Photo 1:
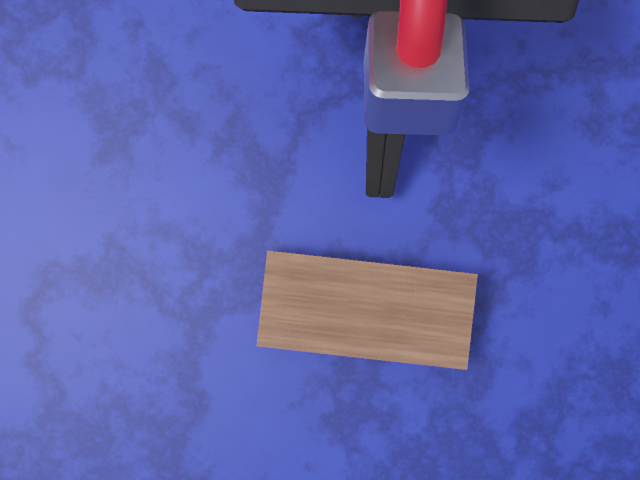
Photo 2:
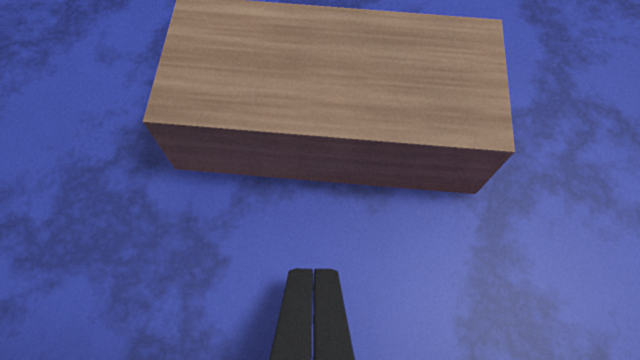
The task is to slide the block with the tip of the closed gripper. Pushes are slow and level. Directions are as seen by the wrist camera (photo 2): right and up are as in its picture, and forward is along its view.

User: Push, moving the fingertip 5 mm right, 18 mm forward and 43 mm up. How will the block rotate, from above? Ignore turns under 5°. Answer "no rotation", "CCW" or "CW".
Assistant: no rotation
